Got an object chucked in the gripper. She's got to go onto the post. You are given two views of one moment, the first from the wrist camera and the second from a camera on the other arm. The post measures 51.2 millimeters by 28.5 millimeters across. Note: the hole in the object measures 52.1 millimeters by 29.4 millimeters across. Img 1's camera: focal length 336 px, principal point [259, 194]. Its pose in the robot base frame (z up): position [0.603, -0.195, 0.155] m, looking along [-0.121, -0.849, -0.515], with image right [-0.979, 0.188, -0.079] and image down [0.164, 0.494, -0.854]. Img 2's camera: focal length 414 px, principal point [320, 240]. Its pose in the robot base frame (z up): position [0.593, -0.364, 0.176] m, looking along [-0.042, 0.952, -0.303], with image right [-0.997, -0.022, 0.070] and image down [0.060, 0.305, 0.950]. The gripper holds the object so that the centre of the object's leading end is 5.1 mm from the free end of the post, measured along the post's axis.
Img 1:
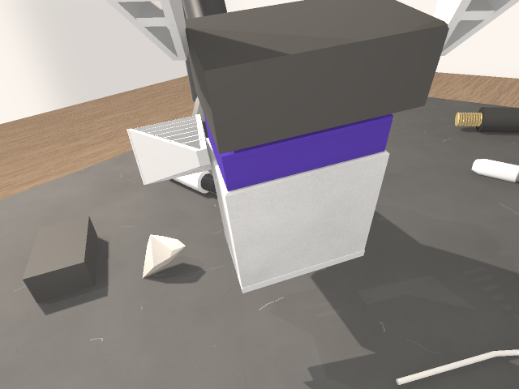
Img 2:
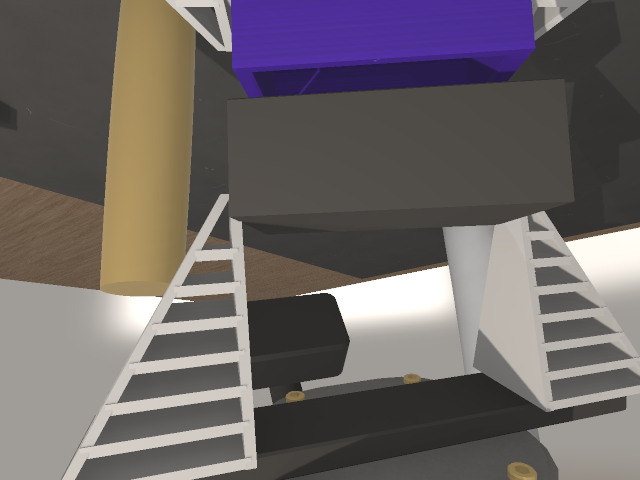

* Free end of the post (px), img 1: [292, 110]
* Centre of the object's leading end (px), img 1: [302, 98]
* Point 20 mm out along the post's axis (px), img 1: [293, 43]
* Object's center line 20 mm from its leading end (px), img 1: [304, 25]
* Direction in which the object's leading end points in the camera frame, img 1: [0.06, 0.71, 0.70]
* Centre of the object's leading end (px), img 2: [382, 123]
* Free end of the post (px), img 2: [374, 94]
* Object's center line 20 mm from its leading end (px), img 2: [387, 217]
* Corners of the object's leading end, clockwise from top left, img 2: [227, 98], [564, 77], [492, 141], [265, 153]
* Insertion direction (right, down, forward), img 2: [-0.04, -1.00, 0.08]
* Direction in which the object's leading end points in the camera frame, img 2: [-0.04, -1.00, 0.08]
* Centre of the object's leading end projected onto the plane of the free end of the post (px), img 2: [381, 100]
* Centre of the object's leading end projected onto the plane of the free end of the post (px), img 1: [301, 114]

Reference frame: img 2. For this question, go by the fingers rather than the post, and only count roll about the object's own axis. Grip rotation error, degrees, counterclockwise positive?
+18°

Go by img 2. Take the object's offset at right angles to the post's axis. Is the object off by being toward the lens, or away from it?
Away from the lens, 3 mm.

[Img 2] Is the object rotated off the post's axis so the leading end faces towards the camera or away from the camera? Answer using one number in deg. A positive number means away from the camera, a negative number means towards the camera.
0

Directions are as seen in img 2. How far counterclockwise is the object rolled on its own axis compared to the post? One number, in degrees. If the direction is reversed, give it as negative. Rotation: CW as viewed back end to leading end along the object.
0
